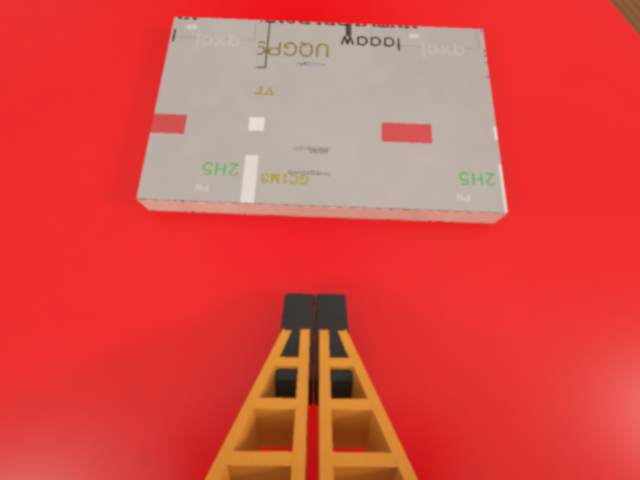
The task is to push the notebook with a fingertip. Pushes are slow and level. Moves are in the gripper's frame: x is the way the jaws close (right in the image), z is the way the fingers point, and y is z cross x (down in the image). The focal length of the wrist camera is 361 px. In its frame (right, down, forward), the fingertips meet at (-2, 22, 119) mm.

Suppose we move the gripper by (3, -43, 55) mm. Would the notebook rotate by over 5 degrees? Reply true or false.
false
